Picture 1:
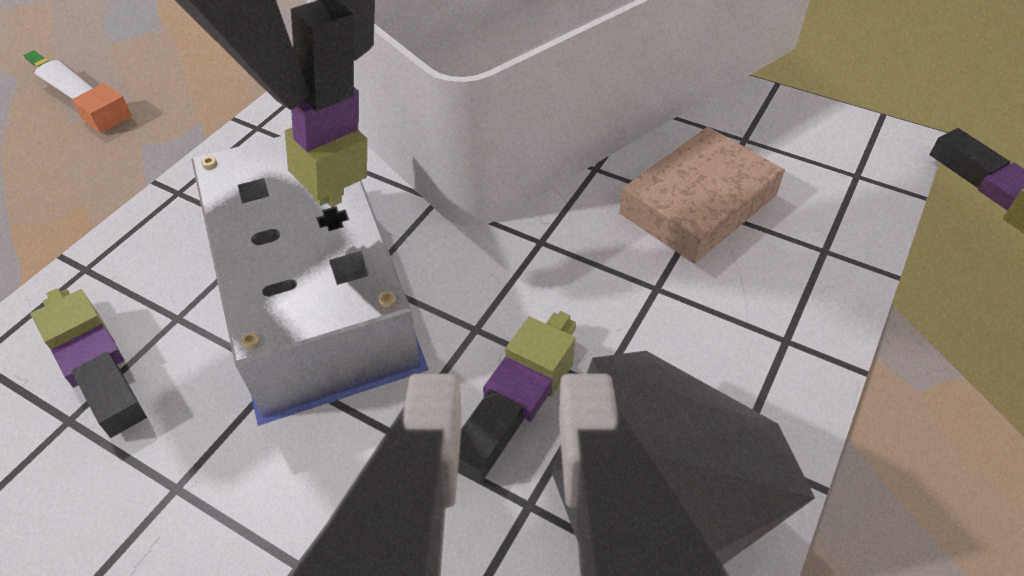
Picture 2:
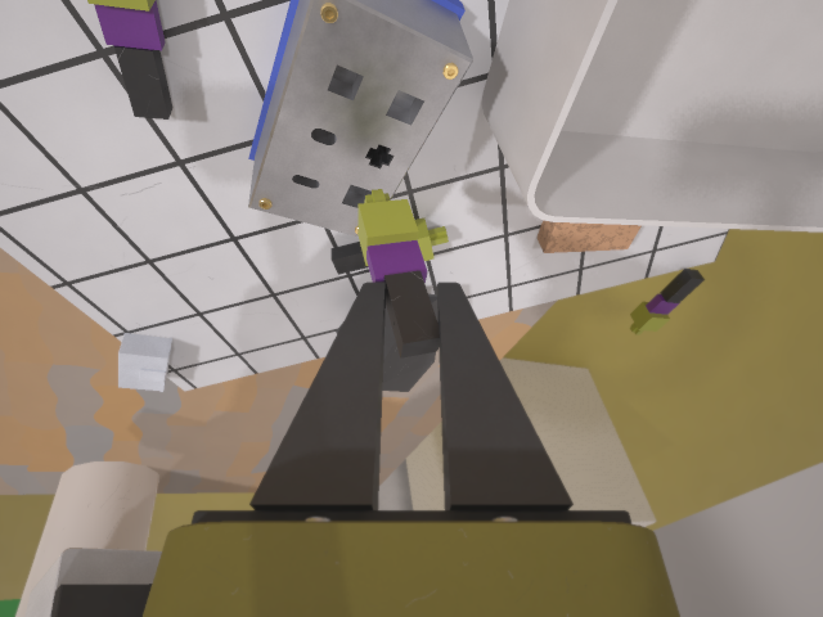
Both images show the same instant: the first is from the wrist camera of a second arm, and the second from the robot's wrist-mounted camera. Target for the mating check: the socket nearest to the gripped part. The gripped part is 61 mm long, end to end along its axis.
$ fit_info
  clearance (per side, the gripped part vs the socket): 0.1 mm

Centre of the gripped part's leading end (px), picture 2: (376, 197)
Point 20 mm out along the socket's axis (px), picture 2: (383, 193)
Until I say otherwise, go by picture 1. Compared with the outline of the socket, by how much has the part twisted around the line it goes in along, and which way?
Anticlockwise, 21°.
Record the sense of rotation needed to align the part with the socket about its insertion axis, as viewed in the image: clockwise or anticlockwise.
clockwise
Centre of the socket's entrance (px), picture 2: (379, 156)
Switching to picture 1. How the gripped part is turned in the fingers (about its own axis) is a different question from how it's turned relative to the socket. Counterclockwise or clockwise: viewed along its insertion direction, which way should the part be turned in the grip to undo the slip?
It should be turned counterclockwise in the grip.
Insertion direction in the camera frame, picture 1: [-0.01, 0.58, 0.81]
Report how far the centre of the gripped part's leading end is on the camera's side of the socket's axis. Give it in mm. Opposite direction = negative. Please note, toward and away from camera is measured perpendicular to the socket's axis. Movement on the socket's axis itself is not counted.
6
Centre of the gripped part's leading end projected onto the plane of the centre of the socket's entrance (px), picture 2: (373, 169)
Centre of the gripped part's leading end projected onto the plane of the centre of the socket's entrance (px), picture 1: (337, 231)
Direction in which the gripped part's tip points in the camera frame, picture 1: [-0.16, 0.63, 0.76]
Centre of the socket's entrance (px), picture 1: (332, 218)
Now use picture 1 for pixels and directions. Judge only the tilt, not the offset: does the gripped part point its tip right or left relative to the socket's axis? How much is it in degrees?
9 degrees left
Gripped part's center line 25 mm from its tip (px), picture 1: (326, 130)
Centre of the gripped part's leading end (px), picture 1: (328, 197)
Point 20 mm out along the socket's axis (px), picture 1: (320, 173)
